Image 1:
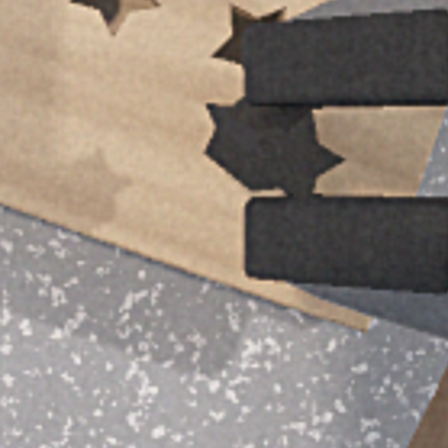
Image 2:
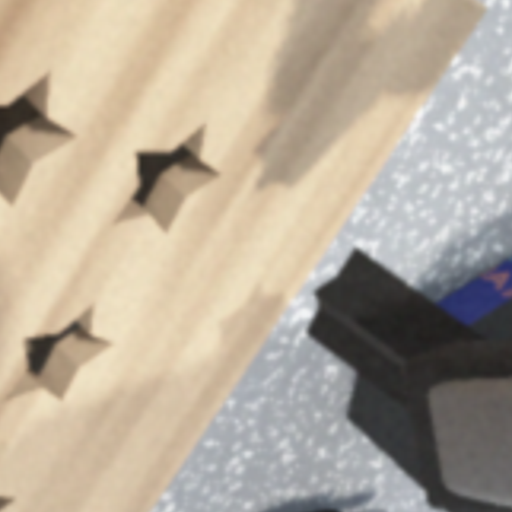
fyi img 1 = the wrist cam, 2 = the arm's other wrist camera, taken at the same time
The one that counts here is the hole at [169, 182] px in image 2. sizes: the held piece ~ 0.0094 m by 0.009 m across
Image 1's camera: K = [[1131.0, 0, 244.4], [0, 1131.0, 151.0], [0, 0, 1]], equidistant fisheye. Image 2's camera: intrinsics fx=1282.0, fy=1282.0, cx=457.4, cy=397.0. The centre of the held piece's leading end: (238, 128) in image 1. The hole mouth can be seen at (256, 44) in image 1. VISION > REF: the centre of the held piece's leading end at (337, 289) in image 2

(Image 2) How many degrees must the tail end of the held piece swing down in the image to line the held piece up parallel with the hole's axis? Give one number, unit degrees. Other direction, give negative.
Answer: 5

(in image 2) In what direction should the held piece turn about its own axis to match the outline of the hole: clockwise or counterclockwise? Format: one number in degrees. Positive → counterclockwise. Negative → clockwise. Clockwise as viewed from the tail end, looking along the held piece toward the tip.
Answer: -20

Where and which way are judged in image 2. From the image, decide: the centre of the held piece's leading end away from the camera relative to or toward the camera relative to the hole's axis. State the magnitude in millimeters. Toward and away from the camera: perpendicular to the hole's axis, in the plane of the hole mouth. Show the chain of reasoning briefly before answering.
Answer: Image 2: tip at (337, 289), hole at (169, 182)
Image 1: tip at (238, 128), hole at (256, 44)
Let g be the gap along the axis, d the offset away from image 2's camera, and s the offset downward in image 2
s ≈ -2.9 mm
In image 2 it looks 17.2 mm out along the axis: 0.82 g + 0.57 d + 0.01 s = 17.2
In image 1 it looks -5.9 mm out along the axis: 0.22 g - 0.87 d - 0.45 s = -5.9
Solving: g = 13.0 mm, d = 11.6 mm
Answer: away, 11.6 mm

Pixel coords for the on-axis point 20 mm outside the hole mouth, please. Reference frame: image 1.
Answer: (293, 27)

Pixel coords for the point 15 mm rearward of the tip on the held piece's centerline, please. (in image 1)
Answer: (267, 144)

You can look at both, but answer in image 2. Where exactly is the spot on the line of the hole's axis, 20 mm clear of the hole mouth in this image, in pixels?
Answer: (326, 325)

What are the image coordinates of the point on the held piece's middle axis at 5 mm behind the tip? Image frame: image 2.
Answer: (380, 320)

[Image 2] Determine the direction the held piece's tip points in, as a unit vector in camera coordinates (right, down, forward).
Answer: [-0.78, -0.58, 0.24]

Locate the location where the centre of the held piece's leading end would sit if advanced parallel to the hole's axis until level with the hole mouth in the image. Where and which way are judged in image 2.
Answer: (245, 206)

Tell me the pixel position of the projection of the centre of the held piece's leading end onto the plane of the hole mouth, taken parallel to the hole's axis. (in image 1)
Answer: (219, 130)
